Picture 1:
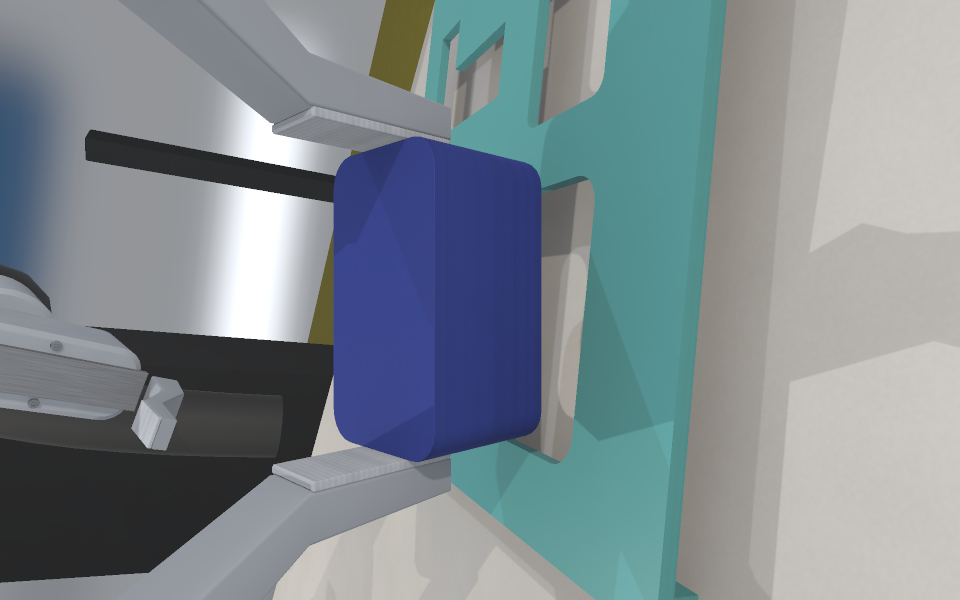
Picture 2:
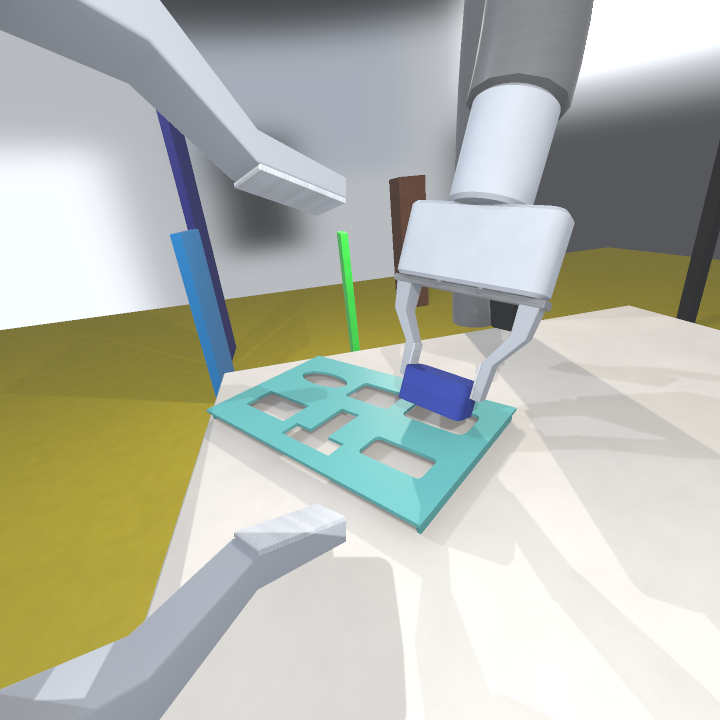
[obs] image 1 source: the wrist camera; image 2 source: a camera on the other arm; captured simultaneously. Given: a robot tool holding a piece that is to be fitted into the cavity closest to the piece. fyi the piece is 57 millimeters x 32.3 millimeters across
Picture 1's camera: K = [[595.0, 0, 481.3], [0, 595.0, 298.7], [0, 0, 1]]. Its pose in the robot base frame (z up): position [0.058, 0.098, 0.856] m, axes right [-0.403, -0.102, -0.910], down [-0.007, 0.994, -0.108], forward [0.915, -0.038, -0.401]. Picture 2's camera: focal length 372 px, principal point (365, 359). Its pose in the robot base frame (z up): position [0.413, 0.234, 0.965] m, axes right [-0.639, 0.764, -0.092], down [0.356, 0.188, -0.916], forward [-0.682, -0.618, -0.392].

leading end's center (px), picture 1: (485, 299)
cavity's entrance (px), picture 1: (539, 316)
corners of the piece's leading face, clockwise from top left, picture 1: (437, 180), (541, 157), (541, 440), (437, 417)
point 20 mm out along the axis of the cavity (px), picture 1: (455, 307)
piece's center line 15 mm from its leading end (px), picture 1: (433, 299)
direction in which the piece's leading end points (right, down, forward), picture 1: [0.71, 0.00, 0.70]
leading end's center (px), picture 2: (434, 406)
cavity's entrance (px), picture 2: (440, 415)
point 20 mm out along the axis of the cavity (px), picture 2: (440, 394)
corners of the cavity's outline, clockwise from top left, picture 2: (400, 415), (421, 398), (482, 416), (463, 436)
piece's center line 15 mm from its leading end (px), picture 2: (438, 389)
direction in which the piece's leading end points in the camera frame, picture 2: [-0.22, 0.96, 0.18]
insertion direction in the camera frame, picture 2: [0.09, 0.92, 0.39]
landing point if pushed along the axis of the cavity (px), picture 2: (434, 417)
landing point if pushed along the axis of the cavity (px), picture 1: (529, 304)

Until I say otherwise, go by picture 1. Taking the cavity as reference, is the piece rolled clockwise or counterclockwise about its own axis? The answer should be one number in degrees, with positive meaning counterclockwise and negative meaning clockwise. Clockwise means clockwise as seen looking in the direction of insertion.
1.5

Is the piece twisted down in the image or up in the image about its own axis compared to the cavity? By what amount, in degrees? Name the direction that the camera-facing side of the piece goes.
1.5° up

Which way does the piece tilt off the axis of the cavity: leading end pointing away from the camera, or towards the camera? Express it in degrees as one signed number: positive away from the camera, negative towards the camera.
21.2

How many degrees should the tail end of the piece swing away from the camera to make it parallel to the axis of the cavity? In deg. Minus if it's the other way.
21.2

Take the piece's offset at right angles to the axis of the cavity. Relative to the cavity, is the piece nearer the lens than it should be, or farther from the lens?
Farther

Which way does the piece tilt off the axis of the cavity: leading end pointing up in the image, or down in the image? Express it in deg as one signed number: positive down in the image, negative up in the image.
-5.0

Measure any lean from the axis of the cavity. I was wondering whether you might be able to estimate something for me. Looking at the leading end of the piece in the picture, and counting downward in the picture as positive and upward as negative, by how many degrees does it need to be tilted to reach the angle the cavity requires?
+5.0°
